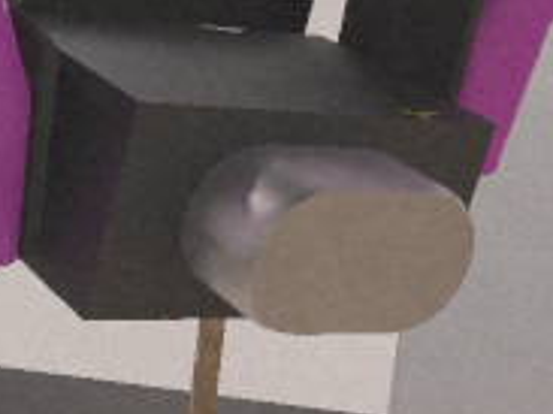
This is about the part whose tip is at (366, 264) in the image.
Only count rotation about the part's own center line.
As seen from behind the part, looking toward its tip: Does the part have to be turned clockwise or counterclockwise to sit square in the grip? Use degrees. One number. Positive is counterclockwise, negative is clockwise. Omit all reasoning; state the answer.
-13
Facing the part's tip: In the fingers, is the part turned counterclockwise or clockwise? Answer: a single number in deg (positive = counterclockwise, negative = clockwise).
-13
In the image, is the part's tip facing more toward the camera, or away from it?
toward
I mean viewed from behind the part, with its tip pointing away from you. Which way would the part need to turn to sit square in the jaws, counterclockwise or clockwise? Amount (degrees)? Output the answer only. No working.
clockwise, 13 degrees
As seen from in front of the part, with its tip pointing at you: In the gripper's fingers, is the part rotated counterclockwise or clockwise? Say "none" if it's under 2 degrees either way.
clockwise
